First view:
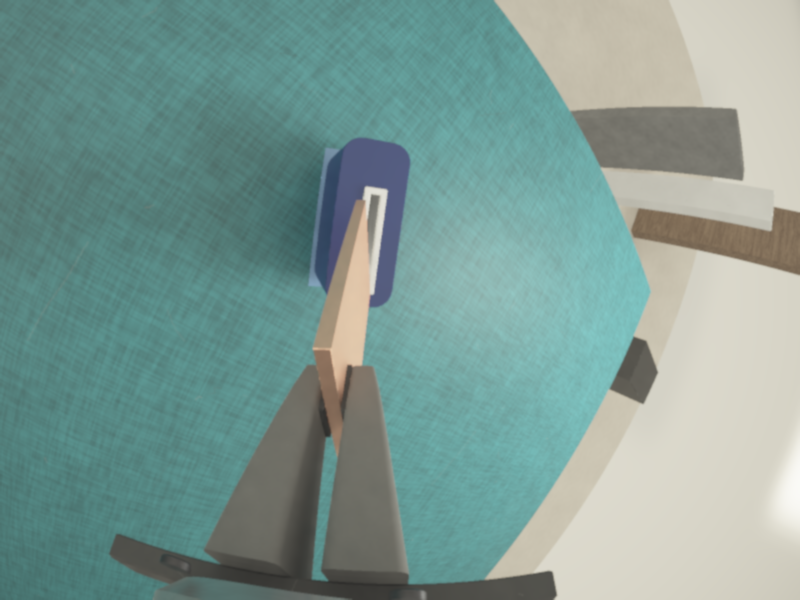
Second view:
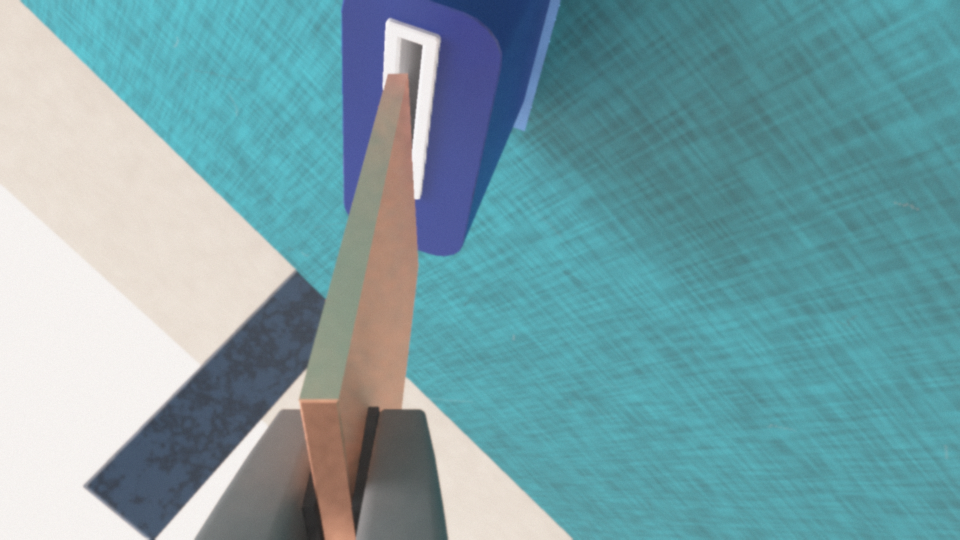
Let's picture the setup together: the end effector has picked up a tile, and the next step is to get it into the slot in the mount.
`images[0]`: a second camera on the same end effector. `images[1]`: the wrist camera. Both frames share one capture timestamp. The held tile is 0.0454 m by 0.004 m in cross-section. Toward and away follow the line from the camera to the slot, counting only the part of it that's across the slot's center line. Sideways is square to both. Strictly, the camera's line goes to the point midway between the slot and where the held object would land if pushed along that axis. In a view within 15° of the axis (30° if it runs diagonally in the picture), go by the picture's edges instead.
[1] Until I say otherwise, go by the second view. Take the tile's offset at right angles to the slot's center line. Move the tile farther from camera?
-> Yes
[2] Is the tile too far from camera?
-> No
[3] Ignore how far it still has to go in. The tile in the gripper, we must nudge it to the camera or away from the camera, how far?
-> Away from the camera, 3.9 mm.
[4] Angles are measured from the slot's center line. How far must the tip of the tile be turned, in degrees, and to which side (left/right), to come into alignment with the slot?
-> 7.6 degrees, right
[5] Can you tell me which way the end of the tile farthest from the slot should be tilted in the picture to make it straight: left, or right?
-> Left
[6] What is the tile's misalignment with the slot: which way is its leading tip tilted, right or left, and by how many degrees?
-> Left, 7.6 degrees
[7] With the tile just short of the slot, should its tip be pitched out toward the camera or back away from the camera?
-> Out toward the camera
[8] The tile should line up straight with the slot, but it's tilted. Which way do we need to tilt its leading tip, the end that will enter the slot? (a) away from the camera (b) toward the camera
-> b
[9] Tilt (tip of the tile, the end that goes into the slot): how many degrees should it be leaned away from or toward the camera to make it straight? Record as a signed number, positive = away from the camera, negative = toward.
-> -25.9°
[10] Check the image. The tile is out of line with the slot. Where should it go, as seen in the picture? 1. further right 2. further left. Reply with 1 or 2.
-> 2
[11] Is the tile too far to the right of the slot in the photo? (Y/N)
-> Y
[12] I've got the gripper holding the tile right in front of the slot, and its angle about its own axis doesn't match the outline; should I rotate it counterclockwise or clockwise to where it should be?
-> Rotate it 11.7° clockwise.
